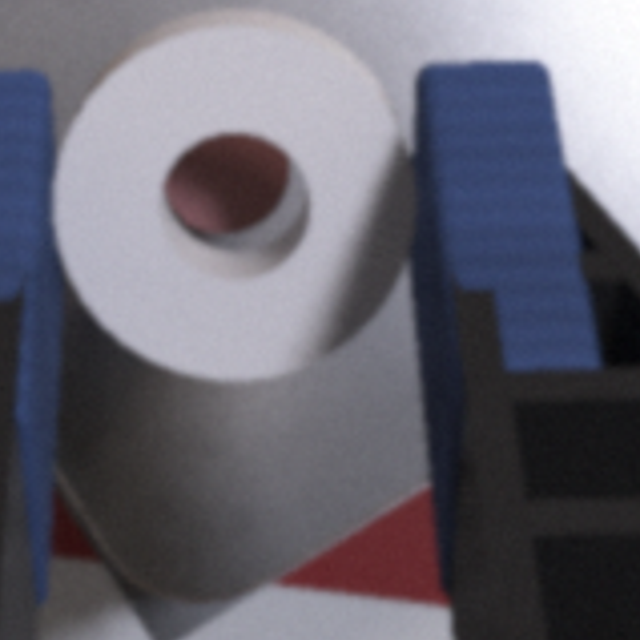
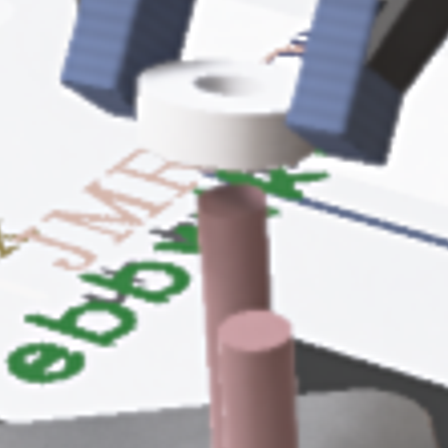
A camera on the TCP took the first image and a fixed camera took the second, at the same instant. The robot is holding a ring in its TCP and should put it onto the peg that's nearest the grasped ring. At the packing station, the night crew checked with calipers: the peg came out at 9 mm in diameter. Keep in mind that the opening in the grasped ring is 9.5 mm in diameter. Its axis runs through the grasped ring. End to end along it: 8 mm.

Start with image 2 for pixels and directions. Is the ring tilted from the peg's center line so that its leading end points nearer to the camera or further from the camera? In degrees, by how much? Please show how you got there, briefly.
Leading end at x=227, y=143
10 mm back along its center line: x=231, y=66
If it were straight, that would be at x=222, y=72
The difference has a component of 7.2 px further from the camera
At about 3.77 px/mm, that's 7.2 / 3.77 = 1.9 mm
Its tail end leans asin(1.9 / 10) = 11° that way, so its leading end points nearer to the camera
So: nearer, 11°
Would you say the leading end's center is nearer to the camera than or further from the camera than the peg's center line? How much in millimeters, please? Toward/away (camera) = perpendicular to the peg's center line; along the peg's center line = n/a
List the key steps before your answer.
Leading end at x=227, y=143, peg at x=231, y=200
Gap along the axis ≈ 7.7 mm
Pushed straight on, it lands at x=230, y=196
Its miss has a component of 4.3 px further from the camera
Scale that way ≈ 3.93 px/mm
Offset = 4.3 / 3.93 = 1.1 mm
So: further, 1.1 mm
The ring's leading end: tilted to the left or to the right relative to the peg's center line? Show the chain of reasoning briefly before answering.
Leading end at x=227, y=143
10 mm back along its center line: x=231, y=66
If it were straight, that would be at x=222, y=72
The difference has a component of 9.0 px to the right
At about 8.08 px/mm, that's 9.0 / 8.08 = 1.1 mm
Its tail end leans asin(1.1 / 10) = 6° that way, so its leading end points to the left
So: left
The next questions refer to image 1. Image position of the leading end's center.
x=235, y=181
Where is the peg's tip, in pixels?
x=225, y=168
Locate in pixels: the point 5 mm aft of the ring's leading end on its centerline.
x=235, y=197
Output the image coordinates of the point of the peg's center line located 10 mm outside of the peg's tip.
x=225, y=166
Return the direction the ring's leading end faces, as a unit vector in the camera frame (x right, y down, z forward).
[-0.01, -0.27, 0.96]
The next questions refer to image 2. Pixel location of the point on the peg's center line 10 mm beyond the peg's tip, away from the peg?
x=227, y=130
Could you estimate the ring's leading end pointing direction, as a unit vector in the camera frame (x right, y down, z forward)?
[-0.09, 0.94, 0.33]
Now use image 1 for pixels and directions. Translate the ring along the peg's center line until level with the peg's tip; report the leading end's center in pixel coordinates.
x=234, y=181
